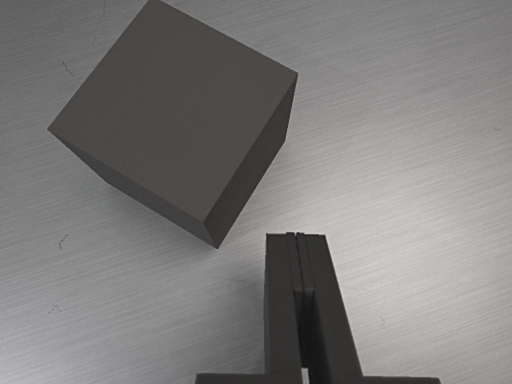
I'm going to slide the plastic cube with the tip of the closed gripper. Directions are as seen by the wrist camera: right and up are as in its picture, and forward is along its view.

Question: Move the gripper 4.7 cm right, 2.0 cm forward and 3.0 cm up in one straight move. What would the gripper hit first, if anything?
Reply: Nothing
